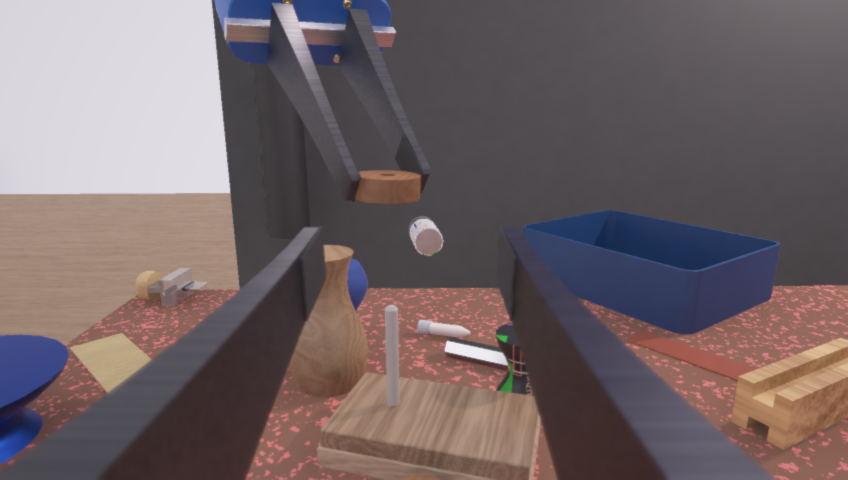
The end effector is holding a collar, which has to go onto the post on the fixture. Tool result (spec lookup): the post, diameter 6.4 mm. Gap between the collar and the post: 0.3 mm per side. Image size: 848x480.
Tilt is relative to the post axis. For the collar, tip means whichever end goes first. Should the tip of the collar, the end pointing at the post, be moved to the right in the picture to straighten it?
Yes

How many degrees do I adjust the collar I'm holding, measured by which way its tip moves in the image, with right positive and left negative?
2°

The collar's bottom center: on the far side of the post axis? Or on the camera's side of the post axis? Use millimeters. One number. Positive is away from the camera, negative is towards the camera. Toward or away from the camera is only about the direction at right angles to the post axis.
-0.7
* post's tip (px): (391,306)
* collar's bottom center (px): (387,197)
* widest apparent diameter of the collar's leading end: 66 px
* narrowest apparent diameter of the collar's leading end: 12 px
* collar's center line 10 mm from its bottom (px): (387,176)
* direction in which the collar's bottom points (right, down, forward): [-0.04, 0.97, 0.26]
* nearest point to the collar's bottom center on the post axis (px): (389,197)
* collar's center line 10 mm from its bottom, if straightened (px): (386,176)
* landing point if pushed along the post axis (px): (389,306)
